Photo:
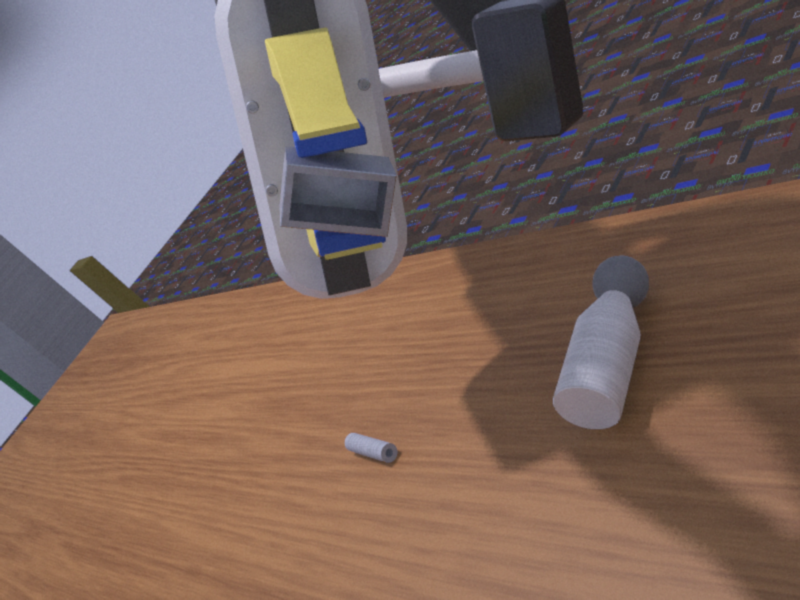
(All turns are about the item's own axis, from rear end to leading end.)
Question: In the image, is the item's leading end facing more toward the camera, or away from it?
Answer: Toward
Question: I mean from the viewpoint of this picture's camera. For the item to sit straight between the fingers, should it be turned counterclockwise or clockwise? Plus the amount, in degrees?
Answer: Counterclockwise, 18°
